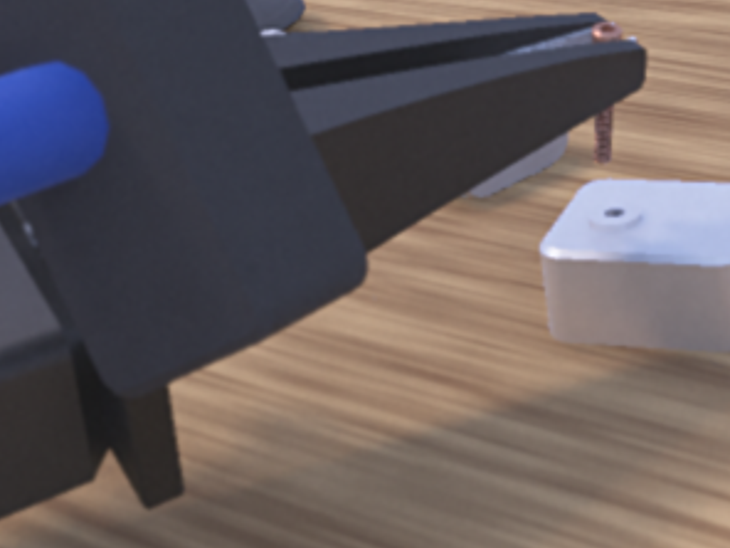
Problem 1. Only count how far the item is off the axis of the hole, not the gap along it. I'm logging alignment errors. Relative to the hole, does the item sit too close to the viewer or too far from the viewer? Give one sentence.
It sits too close to the viewer.
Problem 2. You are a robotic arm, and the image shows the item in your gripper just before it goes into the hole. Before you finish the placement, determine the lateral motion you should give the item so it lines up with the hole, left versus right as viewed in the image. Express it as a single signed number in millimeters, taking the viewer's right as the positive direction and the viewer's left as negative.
+1.5 mm
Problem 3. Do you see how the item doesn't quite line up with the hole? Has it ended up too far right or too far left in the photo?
It's ended up too far left.
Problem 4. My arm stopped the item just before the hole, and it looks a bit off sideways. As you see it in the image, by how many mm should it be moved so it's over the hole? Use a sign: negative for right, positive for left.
-1.5 mm
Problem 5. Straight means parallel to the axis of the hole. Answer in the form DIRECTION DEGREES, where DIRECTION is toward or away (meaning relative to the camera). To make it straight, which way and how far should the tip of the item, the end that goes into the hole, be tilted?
toward 11
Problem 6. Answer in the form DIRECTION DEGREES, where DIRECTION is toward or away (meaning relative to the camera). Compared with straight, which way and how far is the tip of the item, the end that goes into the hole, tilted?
away 11
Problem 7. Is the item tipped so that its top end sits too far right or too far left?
right
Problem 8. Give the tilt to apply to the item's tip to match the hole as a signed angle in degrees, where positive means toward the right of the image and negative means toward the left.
+7°
